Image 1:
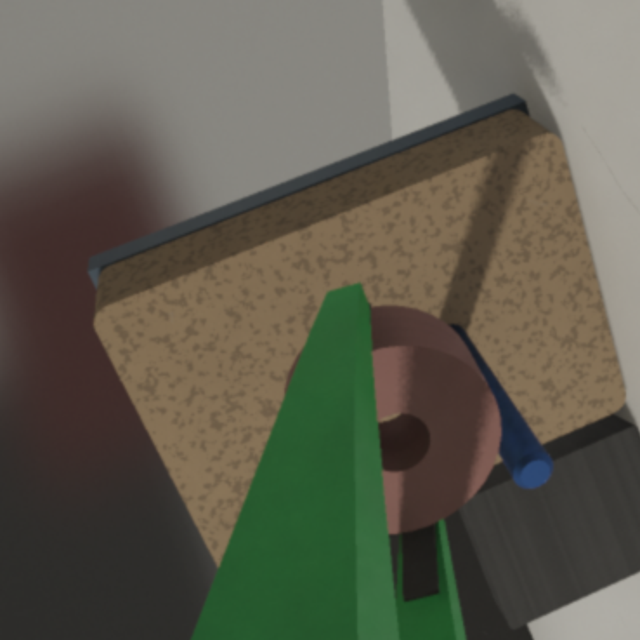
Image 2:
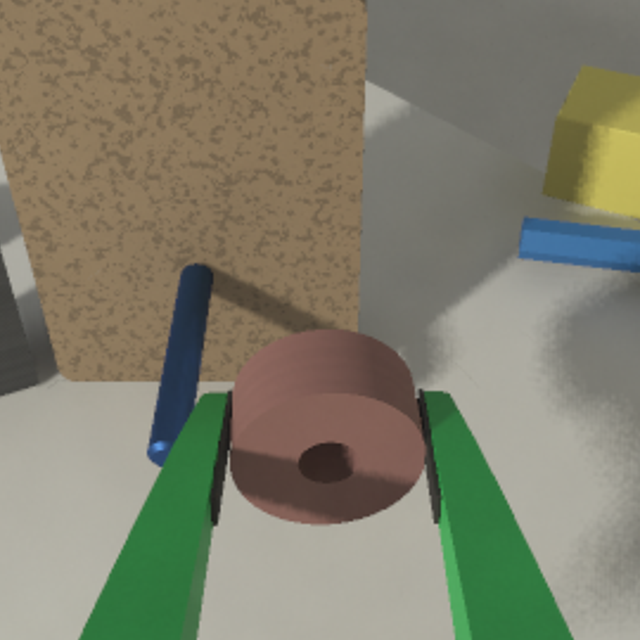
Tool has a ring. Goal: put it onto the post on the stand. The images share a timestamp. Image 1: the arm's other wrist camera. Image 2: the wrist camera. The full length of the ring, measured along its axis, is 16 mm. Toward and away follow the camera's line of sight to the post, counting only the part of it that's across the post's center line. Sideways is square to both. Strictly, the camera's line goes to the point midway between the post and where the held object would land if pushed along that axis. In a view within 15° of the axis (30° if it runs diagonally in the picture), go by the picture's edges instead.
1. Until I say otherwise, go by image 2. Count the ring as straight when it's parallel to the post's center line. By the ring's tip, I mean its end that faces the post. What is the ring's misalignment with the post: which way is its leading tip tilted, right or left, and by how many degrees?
Left, 2.7 degrees

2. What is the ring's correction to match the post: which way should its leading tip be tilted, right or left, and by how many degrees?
Right, 2.7 degrees

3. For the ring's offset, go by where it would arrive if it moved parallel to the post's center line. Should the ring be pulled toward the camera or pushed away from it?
pushed

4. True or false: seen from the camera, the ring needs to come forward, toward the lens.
False

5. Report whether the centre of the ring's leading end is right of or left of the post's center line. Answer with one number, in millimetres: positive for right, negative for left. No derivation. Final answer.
28.8

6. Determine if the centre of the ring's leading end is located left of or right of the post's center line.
Right

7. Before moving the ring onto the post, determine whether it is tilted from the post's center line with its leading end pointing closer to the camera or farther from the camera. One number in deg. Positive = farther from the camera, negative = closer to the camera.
3.1
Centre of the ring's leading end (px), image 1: (381, 394)
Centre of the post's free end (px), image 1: (535, 473)
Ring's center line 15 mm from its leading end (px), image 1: (397, 440)
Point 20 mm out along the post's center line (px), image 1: (578, 541)
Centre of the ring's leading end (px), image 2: (323, 396)
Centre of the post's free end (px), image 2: (166, 459)
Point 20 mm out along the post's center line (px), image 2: (151, 547)
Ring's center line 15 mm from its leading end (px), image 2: (328, 460)
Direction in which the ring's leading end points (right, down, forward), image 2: [-0.07, -0.59, 0.81]
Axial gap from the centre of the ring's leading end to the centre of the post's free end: 3.0 mm
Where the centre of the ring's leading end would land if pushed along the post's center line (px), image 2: (323, 384)
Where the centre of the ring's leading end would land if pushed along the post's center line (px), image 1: (377, 385)
